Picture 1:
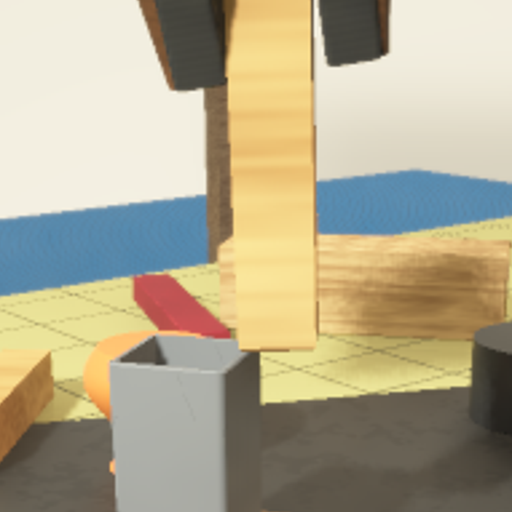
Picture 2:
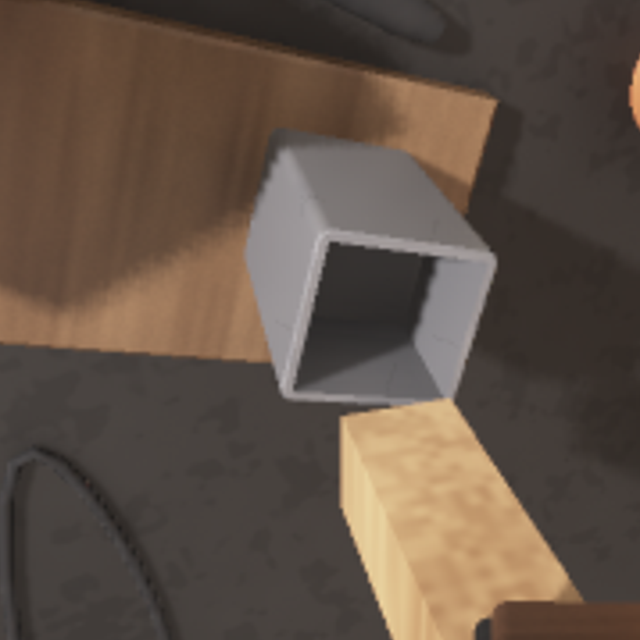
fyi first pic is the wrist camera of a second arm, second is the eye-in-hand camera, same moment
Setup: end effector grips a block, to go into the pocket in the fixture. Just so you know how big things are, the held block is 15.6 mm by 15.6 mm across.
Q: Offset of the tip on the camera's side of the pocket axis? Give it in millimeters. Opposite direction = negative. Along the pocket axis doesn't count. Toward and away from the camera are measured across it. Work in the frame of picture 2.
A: -18
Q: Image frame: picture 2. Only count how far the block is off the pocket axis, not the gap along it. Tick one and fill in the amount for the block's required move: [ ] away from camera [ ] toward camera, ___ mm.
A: Toward camera, 18 mm
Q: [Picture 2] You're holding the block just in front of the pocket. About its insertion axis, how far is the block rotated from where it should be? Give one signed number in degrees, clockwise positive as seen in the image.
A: -13°
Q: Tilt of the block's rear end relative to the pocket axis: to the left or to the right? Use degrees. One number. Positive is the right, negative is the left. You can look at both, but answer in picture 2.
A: 3
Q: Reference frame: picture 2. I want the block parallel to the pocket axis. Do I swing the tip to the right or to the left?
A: right
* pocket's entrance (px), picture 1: (186, 351)
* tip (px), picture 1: (279, 343)
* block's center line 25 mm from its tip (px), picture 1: (276, 219)
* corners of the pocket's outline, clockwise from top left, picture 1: (114, 361), (155, 335), (253, 342), (219, 370)
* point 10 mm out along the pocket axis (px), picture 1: (184, 303)
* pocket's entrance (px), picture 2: (391, 326)
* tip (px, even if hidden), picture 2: (394, 450)
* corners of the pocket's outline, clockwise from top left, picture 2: (328, 241), (488, 262), (445, 400), (291, 391)
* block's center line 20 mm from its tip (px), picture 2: (440, 539)
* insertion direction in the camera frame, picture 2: [-0.35, -0.42, 0.84]
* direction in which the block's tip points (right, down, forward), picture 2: [-0.39, -0.39, 0.84]
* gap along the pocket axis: 2 mm
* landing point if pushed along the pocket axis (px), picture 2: (391, 442)
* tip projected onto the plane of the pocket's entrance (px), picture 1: (279, 352)
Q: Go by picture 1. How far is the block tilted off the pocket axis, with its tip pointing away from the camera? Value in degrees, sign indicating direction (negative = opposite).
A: -2
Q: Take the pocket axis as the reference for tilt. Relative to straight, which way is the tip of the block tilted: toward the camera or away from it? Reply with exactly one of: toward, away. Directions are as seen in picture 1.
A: toward
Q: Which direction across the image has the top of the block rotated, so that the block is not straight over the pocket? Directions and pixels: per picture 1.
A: Left
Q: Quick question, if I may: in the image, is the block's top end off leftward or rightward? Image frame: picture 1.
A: It is off 2° leftward.
